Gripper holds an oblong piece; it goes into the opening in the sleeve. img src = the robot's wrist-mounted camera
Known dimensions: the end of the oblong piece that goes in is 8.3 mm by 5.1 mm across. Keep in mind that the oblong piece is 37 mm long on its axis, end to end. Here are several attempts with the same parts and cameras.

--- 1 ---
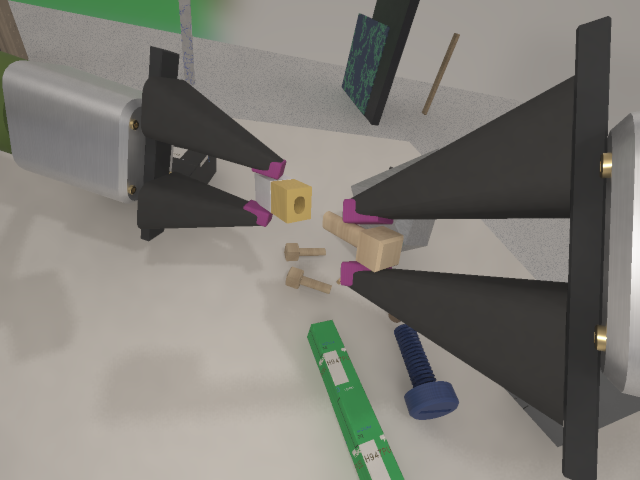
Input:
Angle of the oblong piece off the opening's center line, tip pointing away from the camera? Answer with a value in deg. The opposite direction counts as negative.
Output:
0.3
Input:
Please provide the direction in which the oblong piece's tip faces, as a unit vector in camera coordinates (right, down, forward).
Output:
[-0.57, -0.37, 0.74]

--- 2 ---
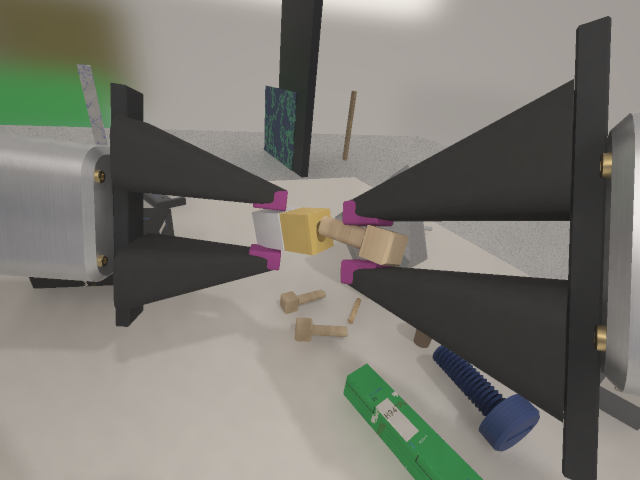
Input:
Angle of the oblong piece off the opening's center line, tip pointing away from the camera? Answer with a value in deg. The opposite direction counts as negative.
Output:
3.7
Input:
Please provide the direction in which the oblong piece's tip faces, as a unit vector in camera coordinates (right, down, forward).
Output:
[-0.67, -0.27, 0.69]

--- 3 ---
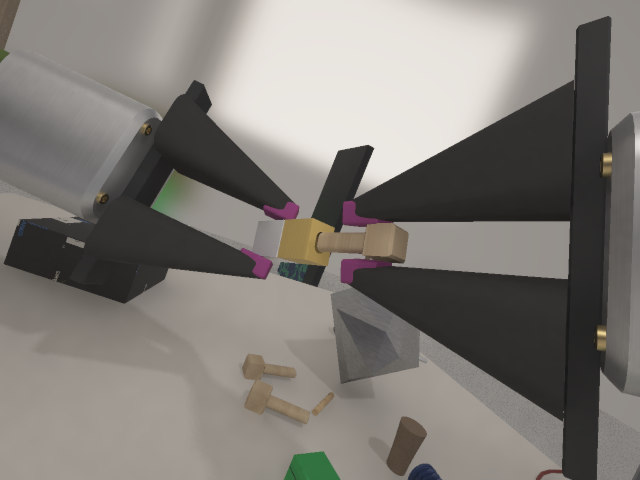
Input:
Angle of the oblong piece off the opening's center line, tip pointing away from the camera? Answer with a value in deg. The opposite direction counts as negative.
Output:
0.0
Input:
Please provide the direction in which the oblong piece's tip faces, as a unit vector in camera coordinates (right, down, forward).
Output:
[-0.72, -0.01, 0.69]

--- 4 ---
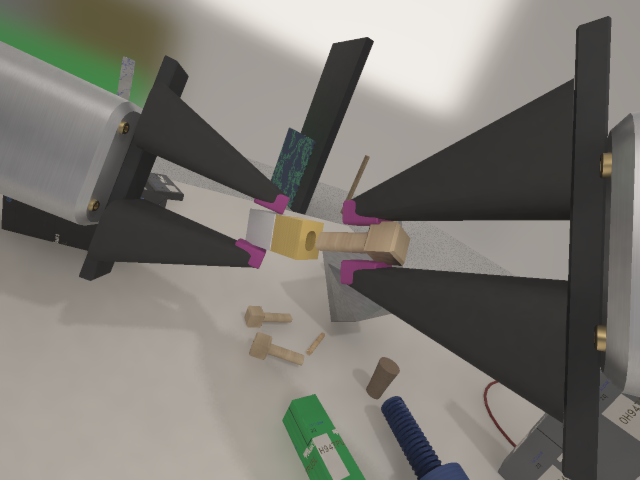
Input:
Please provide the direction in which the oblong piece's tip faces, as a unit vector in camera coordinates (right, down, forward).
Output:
[-0.77, -0.02, 0.64]

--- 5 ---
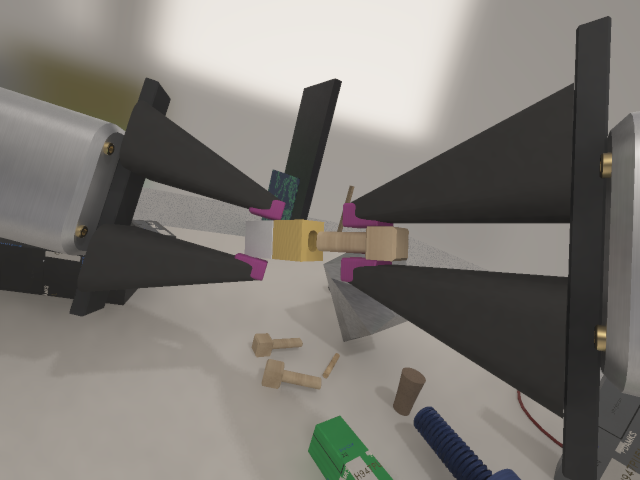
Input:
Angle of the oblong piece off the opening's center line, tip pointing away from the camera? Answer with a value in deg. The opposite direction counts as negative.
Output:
0.0
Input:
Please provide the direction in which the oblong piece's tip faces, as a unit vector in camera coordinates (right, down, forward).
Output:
[-0.77, -0.02, 0.64]

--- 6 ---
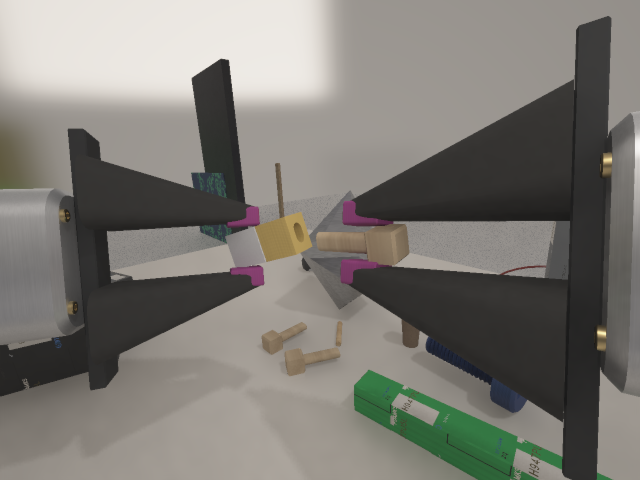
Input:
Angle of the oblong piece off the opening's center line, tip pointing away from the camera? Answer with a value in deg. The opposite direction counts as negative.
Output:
10.7
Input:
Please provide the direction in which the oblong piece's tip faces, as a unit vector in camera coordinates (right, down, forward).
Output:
[-0.77, -0.02, 0.64]

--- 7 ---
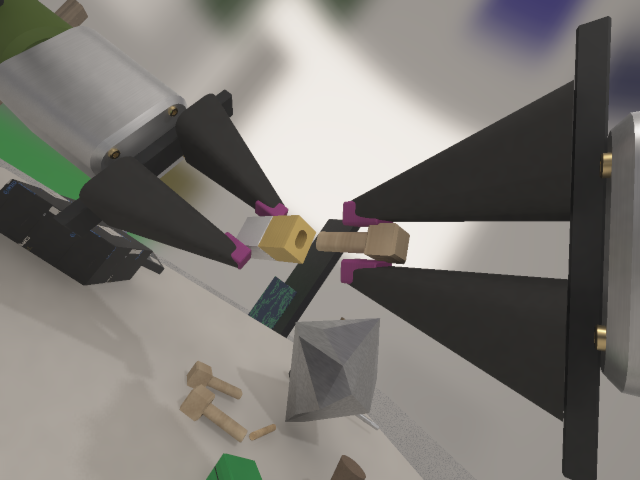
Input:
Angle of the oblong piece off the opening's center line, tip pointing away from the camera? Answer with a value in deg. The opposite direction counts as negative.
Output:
0.0
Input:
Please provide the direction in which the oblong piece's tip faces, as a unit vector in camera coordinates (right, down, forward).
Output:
[-0.77, -0.02, 0.64]

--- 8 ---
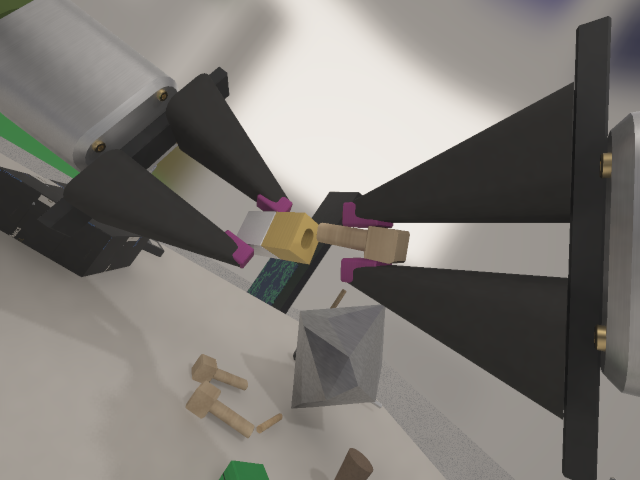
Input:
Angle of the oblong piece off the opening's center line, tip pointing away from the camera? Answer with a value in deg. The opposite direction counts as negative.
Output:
-0.4
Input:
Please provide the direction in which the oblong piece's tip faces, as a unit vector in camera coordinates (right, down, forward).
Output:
[-0.76, -0.16, 0.63]
